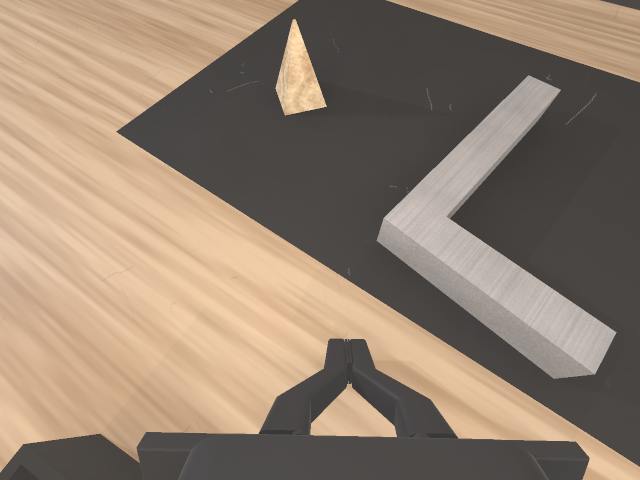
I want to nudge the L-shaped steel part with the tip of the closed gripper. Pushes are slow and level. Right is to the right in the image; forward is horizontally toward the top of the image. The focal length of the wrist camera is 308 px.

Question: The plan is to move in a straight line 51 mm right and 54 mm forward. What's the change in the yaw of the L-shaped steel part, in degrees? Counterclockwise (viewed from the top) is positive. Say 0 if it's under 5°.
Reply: 0

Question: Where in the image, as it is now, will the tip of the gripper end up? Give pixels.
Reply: (435, 244)

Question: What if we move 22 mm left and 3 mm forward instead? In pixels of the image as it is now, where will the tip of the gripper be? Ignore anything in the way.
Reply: (300, 343)
